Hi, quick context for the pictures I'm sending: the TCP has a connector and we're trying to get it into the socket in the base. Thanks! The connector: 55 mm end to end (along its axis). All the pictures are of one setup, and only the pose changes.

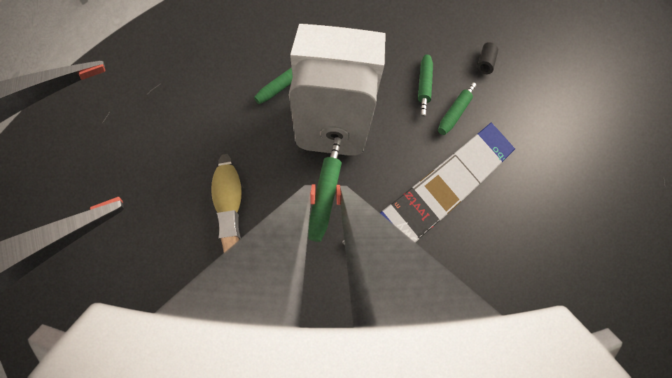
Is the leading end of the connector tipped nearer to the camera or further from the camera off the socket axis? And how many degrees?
2 degrees further

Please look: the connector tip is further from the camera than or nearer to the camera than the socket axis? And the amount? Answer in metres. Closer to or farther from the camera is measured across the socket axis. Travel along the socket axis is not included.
0.0001 m nearer
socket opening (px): [334, 135]
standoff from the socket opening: 0.0013 m

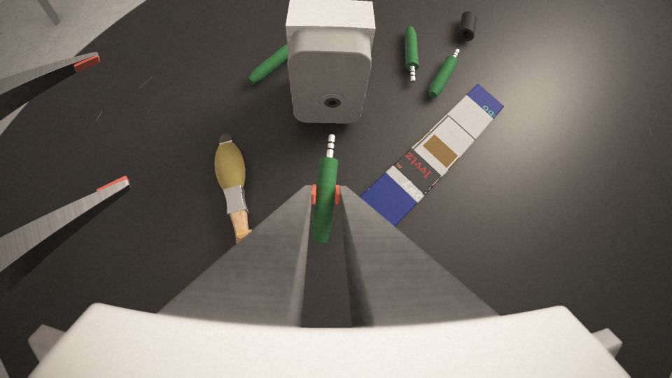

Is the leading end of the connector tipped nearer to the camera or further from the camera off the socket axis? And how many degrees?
3 degrees nearer

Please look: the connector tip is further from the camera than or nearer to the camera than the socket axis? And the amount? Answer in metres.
0.0010 m further
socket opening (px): [332, 102]
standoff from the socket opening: 0.0198 m

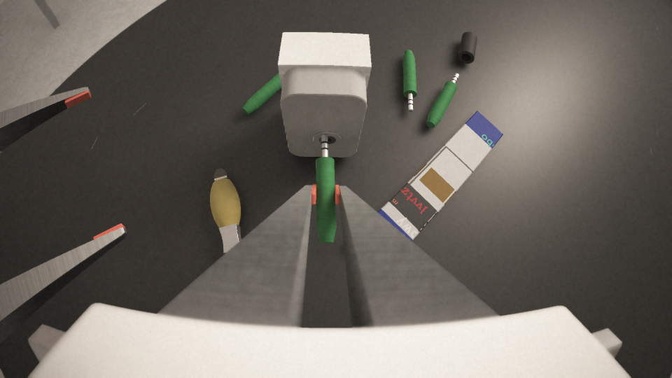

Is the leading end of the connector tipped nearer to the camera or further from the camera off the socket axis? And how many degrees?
3 degrees nearer

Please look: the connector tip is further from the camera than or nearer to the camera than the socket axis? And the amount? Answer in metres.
0.0056 m nearer
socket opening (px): [327, 140]
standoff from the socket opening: 0.0002 m

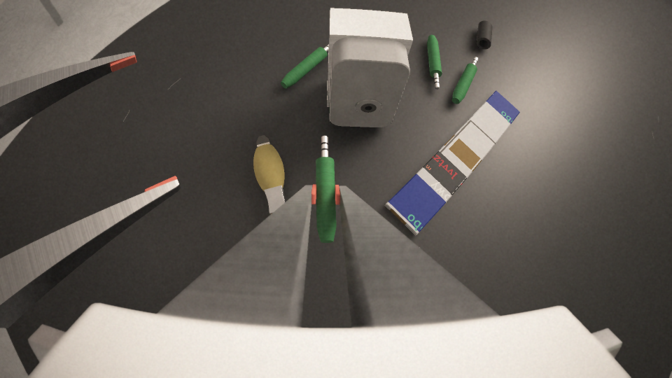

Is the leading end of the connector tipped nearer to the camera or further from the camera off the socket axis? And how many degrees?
1 degree further

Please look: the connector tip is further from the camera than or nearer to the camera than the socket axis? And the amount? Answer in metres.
0.0074 m nearer
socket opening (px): [368, 108]
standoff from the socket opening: 0.0228 m

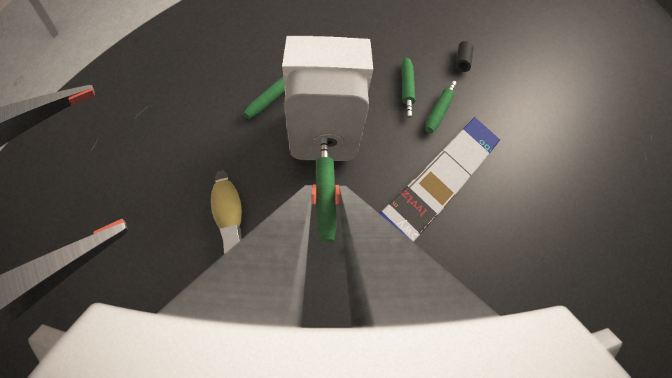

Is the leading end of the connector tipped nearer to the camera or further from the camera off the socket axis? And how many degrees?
1 degree further

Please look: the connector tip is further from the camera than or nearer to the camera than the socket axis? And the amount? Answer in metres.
0.0048 m nearer
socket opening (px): [328, 142]
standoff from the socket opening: 0.0002 m

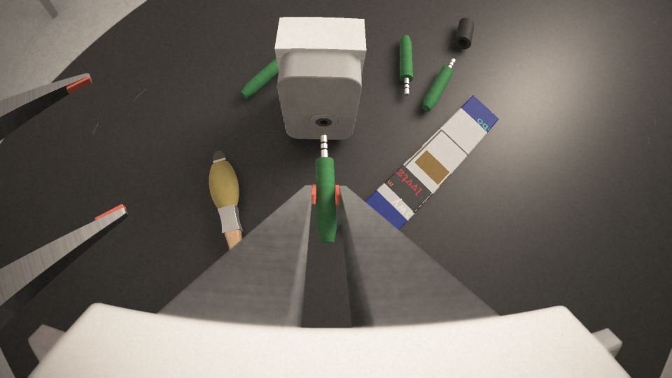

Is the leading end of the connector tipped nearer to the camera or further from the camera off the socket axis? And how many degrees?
1 degree further

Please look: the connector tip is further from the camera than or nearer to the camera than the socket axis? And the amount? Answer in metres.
0.0040 m nearer
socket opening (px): [323, 122]
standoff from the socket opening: 0.0102 m

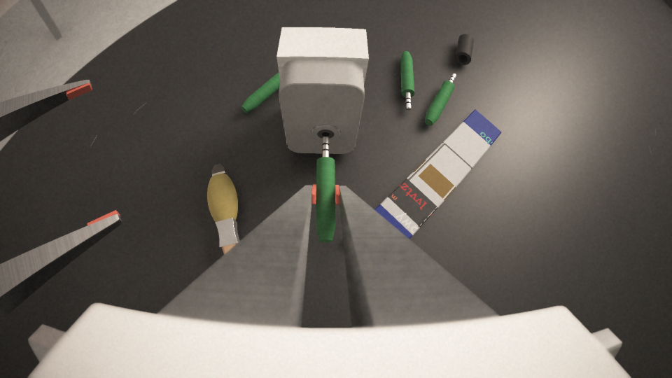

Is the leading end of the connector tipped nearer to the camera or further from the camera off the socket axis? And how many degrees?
0 degrees

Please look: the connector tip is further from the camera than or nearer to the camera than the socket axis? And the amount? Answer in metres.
0.0011 m nearer
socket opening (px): [325, 134]
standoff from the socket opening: 0.0028 m

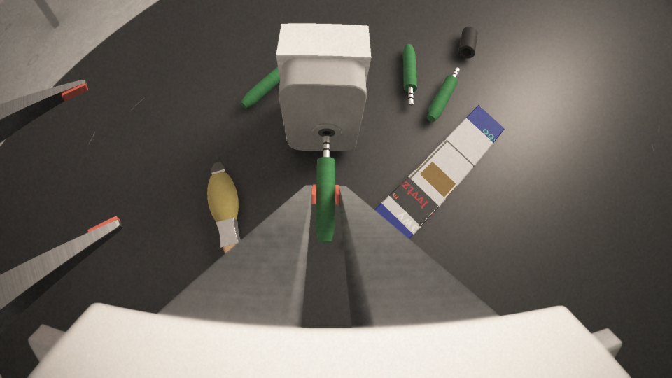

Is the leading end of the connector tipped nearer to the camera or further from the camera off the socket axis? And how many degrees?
0 degrees

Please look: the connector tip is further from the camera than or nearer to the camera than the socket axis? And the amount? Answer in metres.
0.0000 m
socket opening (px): [326, 132]
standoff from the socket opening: 0.0022 m
